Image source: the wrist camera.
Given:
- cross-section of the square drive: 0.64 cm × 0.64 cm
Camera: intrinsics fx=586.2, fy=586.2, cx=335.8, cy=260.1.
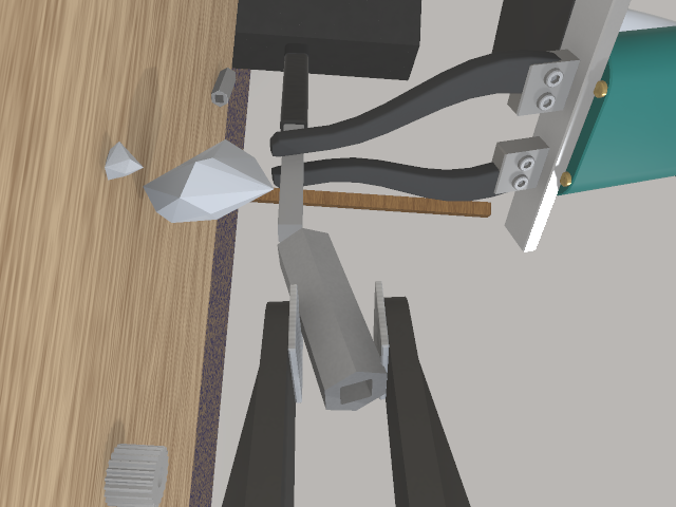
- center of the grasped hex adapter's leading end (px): [303, 248]
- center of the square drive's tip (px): [290, 233]
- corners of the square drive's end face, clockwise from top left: [277, 224], [302, 224], [302, 242], [278, 242]
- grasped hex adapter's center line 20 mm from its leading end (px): [325, 308]
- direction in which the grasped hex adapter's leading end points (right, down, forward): [-0.29, -0.69, 0.67]
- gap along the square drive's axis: 7.4 mm
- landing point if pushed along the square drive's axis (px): [303, 229]
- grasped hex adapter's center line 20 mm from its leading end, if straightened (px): [302, 310]

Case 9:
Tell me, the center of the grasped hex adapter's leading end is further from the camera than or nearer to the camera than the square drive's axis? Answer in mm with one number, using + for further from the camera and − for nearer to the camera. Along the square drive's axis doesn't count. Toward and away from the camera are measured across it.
-1.7

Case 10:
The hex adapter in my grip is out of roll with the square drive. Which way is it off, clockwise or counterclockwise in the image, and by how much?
Counterclockwise, by 3.3°.

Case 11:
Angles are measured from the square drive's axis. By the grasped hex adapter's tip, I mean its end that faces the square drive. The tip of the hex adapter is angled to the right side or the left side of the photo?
It is angled to the left side.

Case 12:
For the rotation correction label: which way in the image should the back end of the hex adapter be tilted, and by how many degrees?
Left, 14.9°
